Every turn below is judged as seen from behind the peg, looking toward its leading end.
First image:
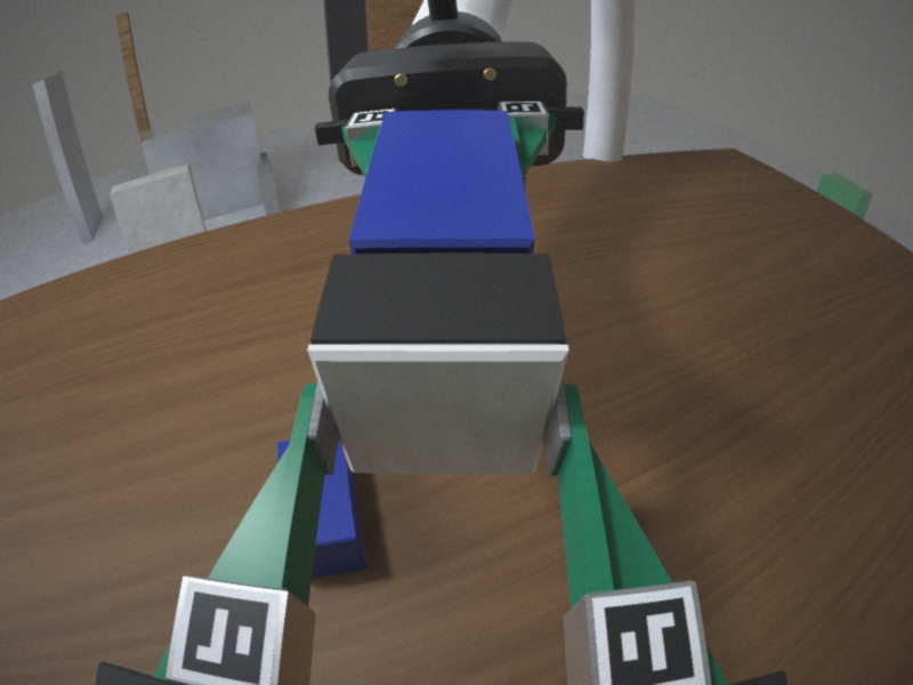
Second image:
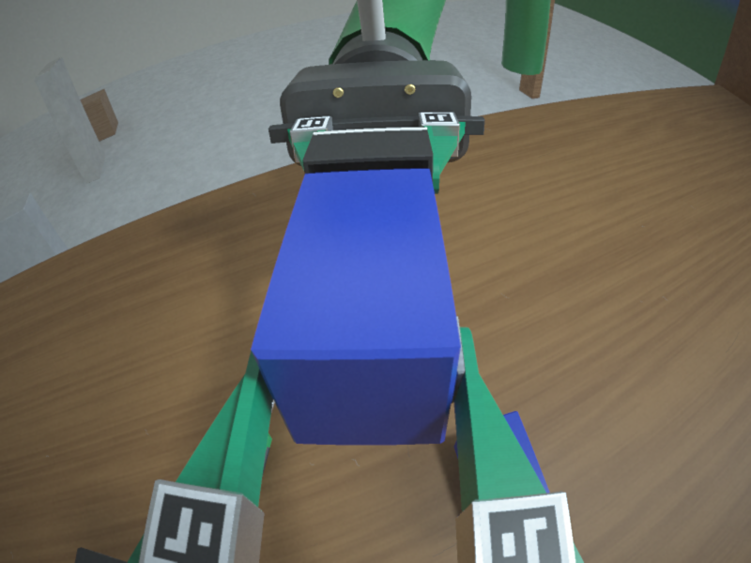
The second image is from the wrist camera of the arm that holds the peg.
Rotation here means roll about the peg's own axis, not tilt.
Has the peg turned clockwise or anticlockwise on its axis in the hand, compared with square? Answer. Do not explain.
anticlockwise
